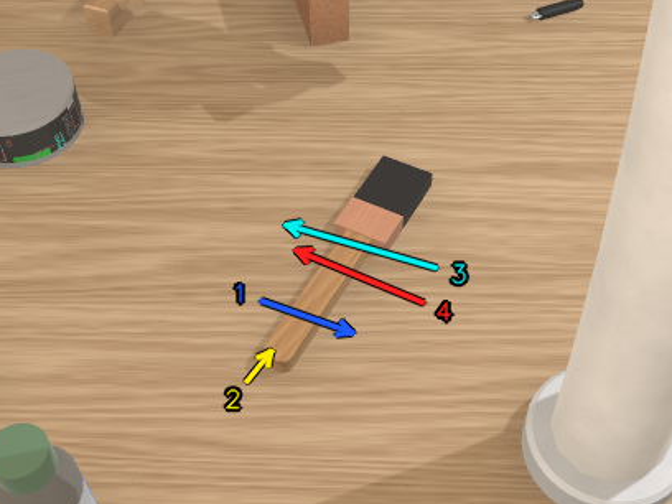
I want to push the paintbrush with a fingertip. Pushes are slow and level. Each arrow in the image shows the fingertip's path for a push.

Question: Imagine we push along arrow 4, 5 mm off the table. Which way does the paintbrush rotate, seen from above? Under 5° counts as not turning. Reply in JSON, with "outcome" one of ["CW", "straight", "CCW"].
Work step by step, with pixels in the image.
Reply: The push goes from (423, 302) to (297, 250).
In the image, it goes mostly left.
The center of mass is at (356, 244).
The push's line passes below the center of mass.
Pushing left, below the center of mass, turns it clockwise.
Answer: {"outcome": "CW"}
